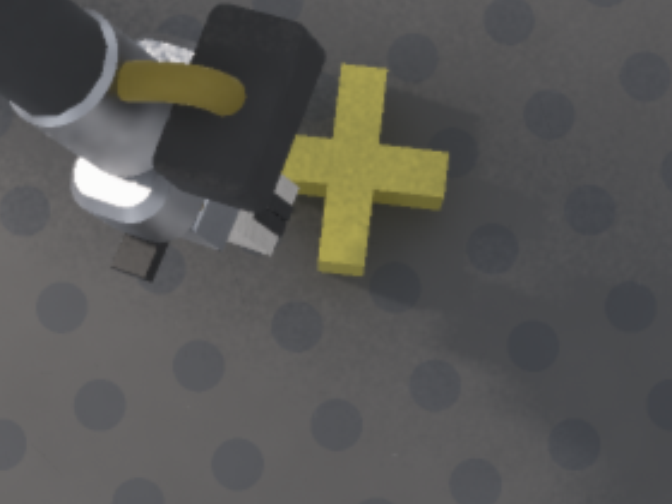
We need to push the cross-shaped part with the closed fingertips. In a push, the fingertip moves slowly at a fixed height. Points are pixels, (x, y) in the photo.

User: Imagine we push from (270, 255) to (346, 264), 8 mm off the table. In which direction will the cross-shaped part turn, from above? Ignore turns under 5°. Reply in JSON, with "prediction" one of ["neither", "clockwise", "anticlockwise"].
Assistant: {"prediction": "anticlockwise"}
